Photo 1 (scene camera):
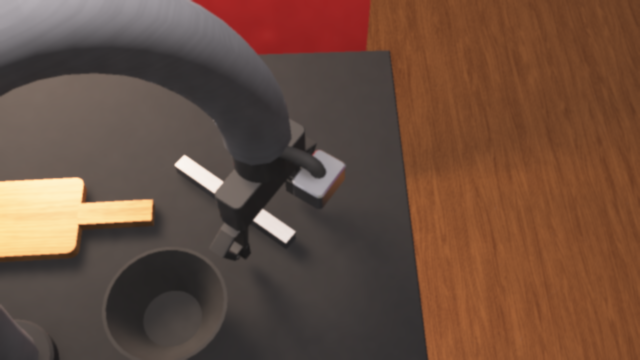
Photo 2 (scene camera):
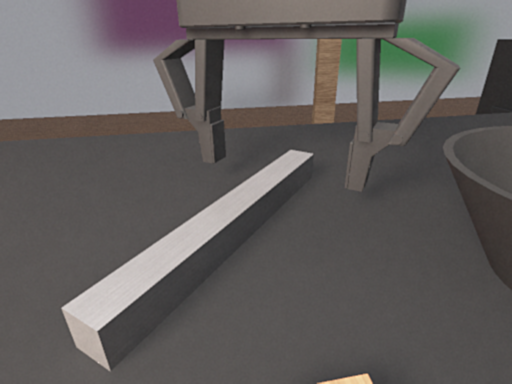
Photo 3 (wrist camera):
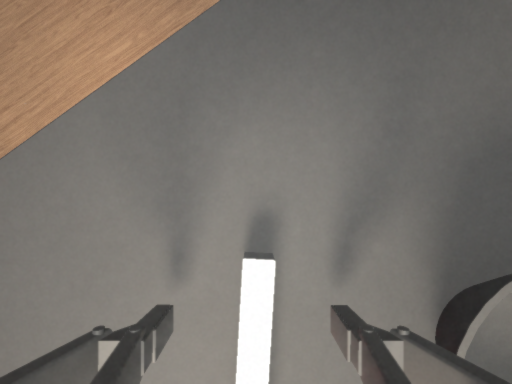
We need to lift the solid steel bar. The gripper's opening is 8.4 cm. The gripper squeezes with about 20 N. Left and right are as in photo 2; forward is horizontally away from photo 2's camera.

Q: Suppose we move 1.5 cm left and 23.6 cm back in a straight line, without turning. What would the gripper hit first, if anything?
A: The bowl
